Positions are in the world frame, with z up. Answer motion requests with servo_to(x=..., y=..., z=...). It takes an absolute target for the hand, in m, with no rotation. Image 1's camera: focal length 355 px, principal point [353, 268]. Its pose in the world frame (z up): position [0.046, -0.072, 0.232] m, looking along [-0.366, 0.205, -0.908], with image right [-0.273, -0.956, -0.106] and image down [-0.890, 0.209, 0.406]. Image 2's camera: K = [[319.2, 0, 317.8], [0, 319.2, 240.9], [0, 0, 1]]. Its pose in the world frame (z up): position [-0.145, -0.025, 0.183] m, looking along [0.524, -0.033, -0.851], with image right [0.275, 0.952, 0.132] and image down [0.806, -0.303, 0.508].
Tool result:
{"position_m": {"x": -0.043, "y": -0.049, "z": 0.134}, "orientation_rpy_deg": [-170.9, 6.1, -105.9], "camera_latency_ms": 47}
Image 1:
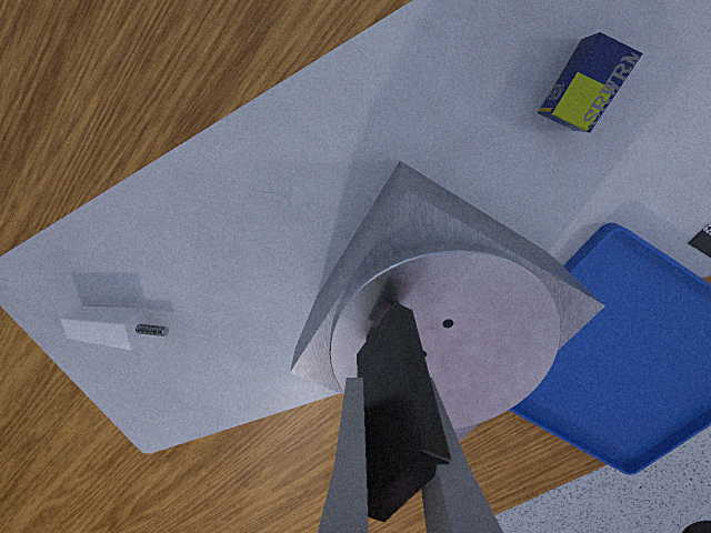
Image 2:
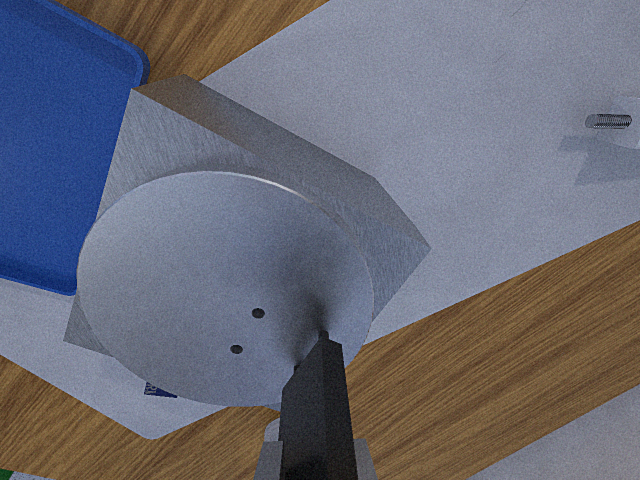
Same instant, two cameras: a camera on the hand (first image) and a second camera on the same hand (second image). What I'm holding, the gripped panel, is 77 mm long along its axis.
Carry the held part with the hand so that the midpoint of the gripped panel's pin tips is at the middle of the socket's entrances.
servo_to(x=-0.060, y=-0.070, z=0.131)
